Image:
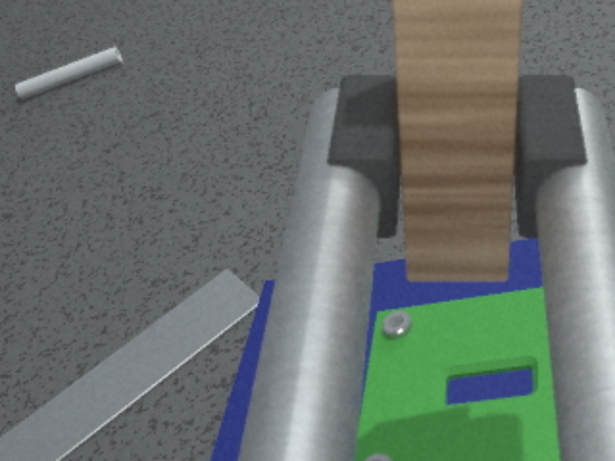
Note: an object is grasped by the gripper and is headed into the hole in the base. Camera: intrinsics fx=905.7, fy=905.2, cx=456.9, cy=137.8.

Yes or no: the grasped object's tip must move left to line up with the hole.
Yes
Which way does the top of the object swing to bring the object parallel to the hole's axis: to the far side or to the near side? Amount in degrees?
Far side, 7°
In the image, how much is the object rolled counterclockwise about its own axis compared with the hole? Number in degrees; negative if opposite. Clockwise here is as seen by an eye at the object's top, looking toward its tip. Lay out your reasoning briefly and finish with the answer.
Across its tip, its midline runs from (411, 271) to (503, 271)
Matched to the hole, that would run from (411, 269) to (503, 272)
So it's rolled about 3° counterclockwise
Answer: 3
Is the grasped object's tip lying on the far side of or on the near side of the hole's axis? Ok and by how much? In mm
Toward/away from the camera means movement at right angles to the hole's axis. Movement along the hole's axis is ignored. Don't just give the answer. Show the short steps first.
Tip at (457, 271), hole at (487, 381)
Gap along the axis ≈ 32.4 mm
Pushed straight in, it lands at (505, 396)
Its miss has a component of 21.1 px to the near side
Scale that way ≈ 4.41 px/mm
Offset = 21.1 / 4.41 = 4.8 mm
Answer: Near side, 4.8 mm
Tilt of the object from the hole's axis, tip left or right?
Left
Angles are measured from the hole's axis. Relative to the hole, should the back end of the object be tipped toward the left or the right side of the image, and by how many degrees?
Toward the left side, 14 degrees
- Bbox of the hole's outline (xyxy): [442, 360, 531, 401]
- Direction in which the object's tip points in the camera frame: [0.00, 0.78, 0.63]
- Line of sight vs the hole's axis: 40°
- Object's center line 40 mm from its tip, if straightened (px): (377, 62)
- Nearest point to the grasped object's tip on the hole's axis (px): (437, 257)
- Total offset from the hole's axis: 5.2 mm
